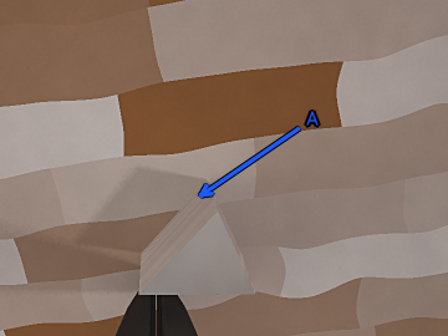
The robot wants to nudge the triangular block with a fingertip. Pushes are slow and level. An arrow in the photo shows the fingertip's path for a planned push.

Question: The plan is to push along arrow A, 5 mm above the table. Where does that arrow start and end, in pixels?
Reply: From [298, 128] to [201, 195]

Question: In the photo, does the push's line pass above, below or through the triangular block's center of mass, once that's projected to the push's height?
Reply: Above it

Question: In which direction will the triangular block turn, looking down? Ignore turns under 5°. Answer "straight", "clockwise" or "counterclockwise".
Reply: counterclockwise
